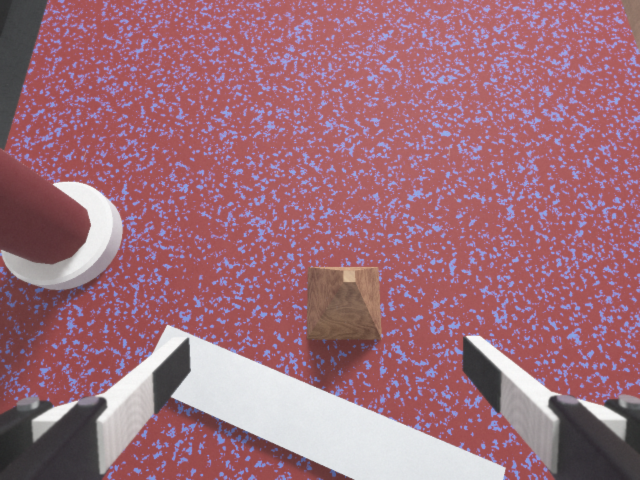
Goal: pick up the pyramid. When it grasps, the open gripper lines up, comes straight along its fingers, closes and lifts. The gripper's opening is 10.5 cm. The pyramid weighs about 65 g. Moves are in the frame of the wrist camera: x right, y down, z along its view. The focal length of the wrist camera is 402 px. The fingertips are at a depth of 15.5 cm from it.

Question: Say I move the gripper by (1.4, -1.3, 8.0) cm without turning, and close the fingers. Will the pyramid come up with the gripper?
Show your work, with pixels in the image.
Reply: Open fingertips: (258, 293) and (438, 292)
Their height above the table: 8.8 cm
Way in: clear.
Between the pads: nothing. They close 0.7 cm short of it.
Answer: No.

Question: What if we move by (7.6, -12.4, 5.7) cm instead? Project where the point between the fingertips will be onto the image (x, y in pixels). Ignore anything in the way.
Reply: (468, 88)

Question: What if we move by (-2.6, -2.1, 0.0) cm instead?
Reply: (258, 298)

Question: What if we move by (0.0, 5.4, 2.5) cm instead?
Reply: (325, 457)

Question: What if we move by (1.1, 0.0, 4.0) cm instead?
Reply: (347, 330)

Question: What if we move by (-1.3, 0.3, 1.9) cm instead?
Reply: (296, 347)

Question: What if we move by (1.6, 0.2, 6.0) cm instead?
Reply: (354, 325)

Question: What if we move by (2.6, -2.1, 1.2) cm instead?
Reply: (388, 294)

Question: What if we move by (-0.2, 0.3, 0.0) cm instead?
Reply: (321, 361)
